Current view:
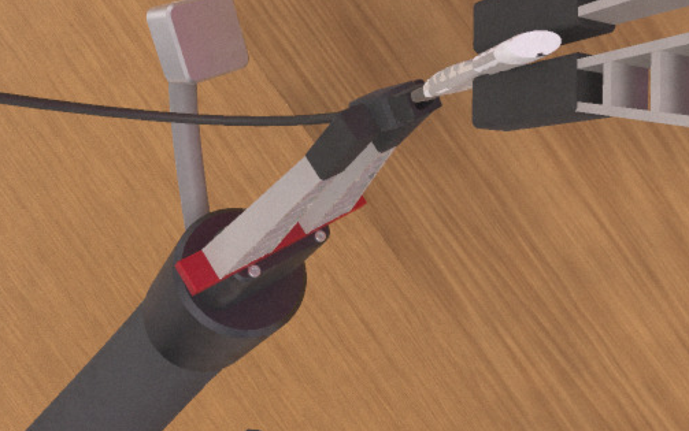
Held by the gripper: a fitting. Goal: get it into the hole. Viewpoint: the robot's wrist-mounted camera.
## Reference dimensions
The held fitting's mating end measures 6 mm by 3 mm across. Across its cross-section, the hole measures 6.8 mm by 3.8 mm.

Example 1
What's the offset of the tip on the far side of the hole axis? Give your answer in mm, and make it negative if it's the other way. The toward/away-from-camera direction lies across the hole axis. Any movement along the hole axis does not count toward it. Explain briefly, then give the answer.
Tip at [422, 95], hole at [424, 100]
Gap along the axis ≈ 12.1 mm
Pushed straight in, it lands at [395, 101]
Its miss has a component of 28.5 px to the near side
Scale that way ≈ 3.01 px/mm
Offset = 28.5 / 3.01 = 9.5 mm
So: -9.5
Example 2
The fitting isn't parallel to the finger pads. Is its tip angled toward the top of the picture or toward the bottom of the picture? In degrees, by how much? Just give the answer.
Up, 1°
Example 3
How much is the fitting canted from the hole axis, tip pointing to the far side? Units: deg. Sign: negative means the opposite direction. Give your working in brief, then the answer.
If it were straight, the fitting would be seen about 36° from end-on
It's seen about 19° from end-on
Its tail end leans 36 - 19 = 17° to the near side, so its tip points to the far side
So: 17
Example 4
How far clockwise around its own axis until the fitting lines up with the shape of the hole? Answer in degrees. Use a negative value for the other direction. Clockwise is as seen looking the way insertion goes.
-14
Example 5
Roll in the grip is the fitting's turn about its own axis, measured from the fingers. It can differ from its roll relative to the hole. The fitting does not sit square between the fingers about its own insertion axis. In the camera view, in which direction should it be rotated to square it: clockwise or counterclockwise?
Clockwise
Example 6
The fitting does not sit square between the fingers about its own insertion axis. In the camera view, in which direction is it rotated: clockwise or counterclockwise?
Counterclockwise
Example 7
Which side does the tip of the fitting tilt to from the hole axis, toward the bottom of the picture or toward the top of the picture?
Down
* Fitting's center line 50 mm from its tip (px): [502, 59]
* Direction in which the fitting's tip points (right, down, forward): [-0.25, -0.02, 0.97]
